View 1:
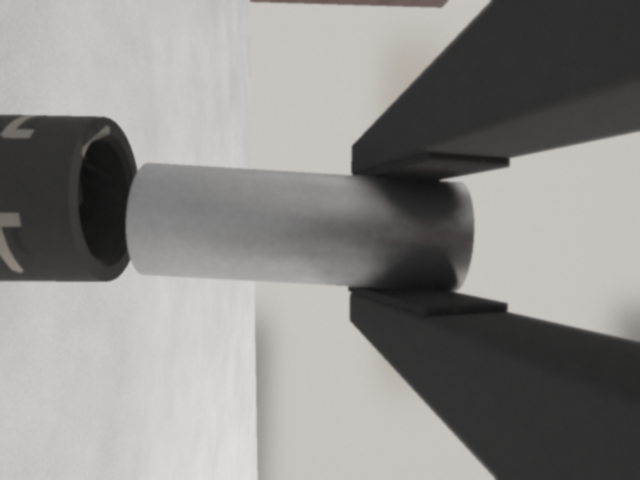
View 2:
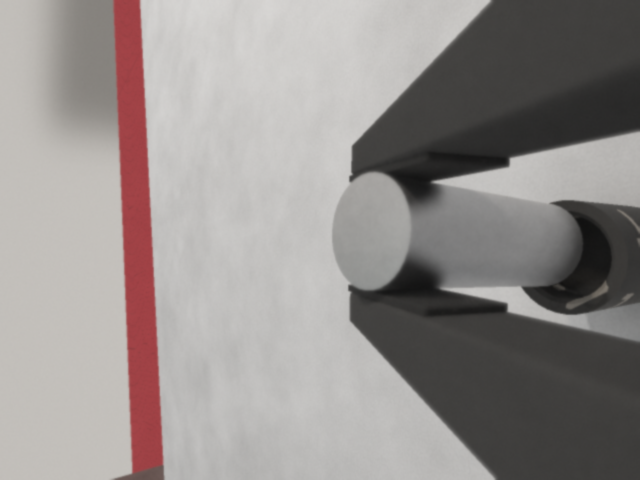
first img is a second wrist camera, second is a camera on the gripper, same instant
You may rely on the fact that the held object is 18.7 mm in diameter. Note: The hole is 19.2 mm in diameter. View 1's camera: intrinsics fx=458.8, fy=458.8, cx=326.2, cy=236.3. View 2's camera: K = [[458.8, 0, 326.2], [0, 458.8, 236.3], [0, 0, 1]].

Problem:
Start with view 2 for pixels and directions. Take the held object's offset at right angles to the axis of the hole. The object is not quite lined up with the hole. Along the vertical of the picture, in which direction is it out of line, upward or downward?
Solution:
Upward
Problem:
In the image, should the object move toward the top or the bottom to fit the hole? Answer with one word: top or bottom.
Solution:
bottom
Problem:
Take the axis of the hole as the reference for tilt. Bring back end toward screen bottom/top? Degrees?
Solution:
Toward screen bottom, 2.7°
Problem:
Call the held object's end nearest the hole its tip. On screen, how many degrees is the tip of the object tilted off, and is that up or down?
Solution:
2.7°, down
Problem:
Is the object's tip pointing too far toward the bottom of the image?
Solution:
Yes
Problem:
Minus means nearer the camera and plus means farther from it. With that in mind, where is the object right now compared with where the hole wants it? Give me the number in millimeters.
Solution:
+2.8 mm
